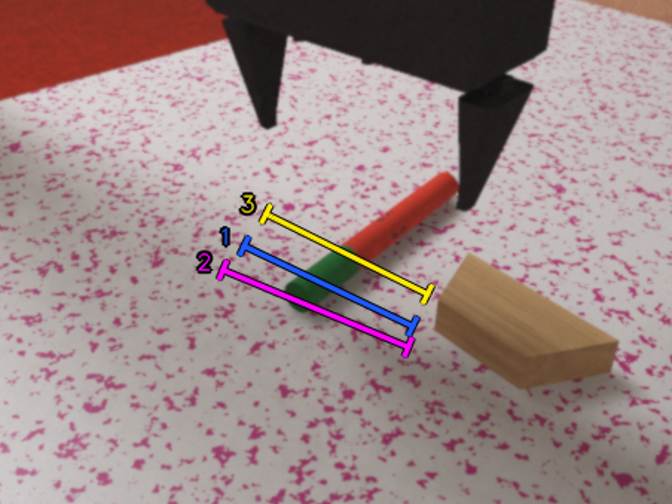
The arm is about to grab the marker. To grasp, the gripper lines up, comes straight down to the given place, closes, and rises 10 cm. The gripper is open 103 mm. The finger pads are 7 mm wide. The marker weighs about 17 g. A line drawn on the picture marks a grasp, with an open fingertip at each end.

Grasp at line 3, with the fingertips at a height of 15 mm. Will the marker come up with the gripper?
No
